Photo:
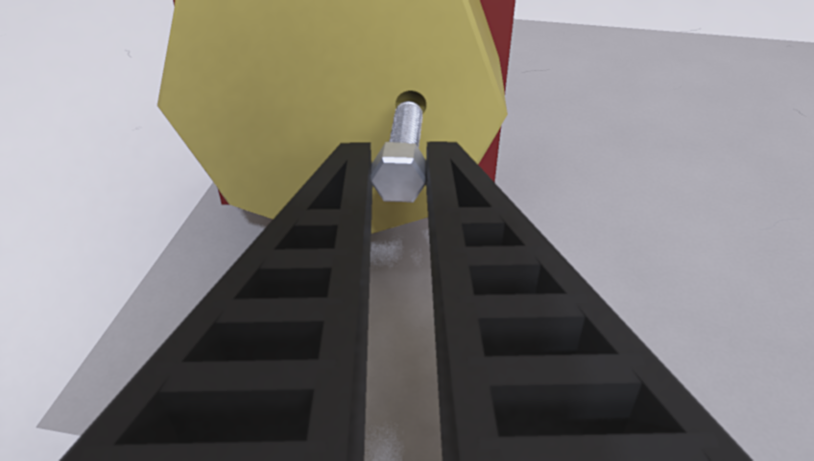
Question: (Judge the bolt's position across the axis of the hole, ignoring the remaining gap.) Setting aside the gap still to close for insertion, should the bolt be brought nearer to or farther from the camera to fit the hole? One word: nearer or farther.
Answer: farther
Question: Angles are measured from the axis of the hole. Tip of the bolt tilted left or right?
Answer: Right
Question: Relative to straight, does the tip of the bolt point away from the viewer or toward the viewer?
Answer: away
